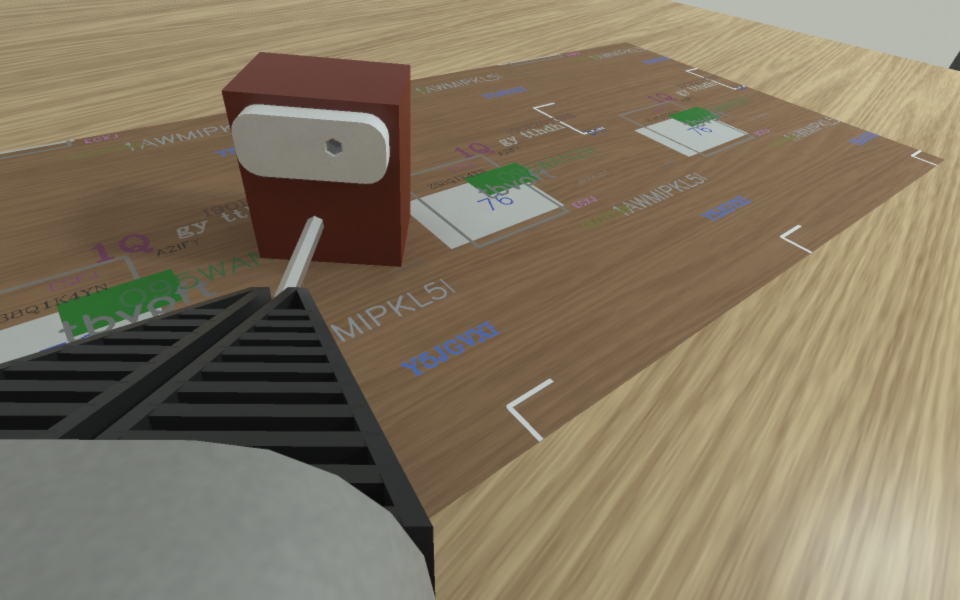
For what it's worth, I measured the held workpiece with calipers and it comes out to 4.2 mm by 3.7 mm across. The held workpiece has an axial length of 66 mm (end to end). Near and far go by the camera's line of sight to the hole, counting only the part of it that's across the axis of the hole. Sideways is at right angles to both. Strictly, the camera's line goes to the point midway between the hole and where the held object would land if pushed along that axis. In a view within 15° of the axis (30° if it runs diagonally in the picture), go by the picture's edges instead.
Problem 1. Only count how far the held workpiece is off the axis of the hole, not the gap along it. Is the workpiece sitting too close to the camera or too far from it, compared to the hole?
Too far
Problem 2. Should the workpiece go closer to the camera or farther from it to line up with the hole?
Closer
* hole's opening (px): [333, 147]
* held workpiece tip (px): [316, 222]
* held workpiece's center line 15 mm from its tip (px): [301, 258]
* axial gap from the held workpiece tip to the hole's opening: 2.56 cm
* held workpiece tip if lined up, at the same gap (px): [312, 194]
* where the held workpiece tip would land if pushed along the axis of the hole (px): [336, 173]
